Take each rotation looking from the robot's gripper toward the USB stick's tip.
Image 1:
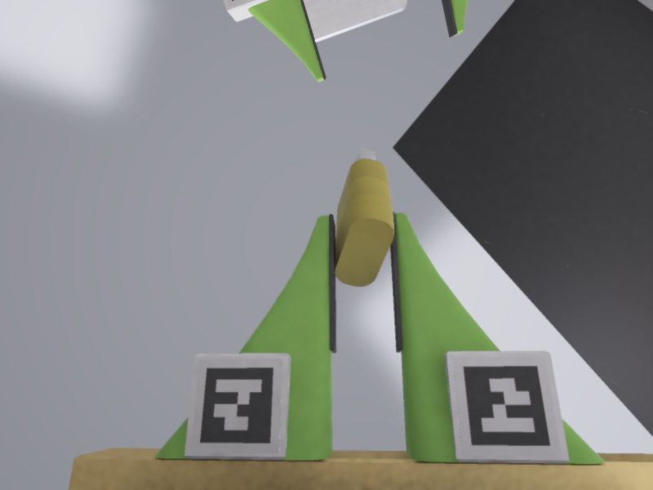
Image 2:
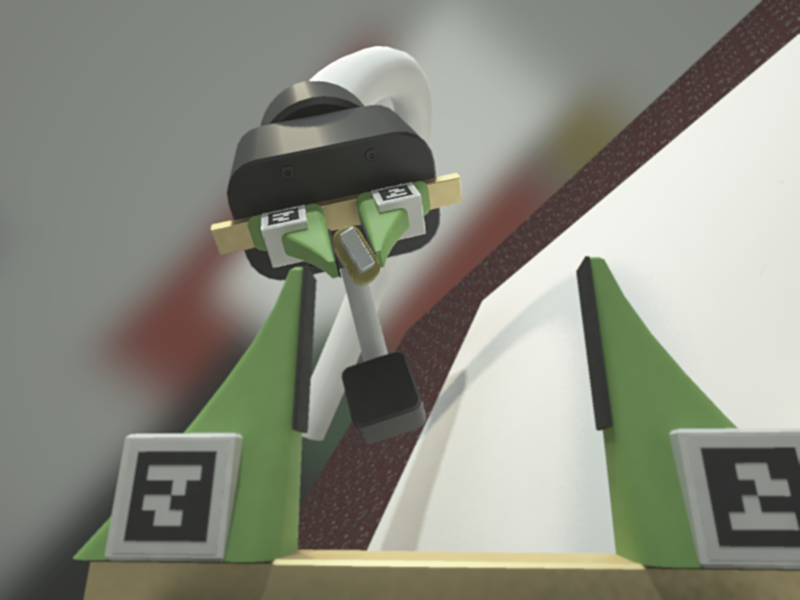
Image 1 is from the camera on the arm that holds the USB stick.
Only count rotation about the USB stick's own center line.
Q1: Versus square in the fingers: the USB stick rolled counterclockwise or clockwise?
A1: clockwise
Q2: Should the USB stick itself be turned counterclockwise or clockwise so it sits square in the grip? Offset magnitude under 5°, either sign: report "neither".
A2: counterclockwise
